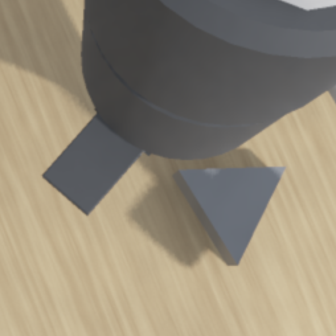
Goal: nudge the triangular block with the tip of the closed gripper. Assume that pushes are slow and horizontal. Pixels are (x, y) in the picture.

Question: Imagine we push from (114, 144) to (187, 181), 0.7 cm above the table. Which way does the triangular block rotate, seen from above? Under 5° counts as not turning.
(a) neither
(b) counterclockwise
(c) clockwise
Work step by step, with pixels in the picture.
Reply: In the picture, it goes mostly right.
The center of mass is at (228, 202).
The push's line passes through the center of mass.
Pushing right, through the center of mass, slides it with almost no turn.
Answer: a
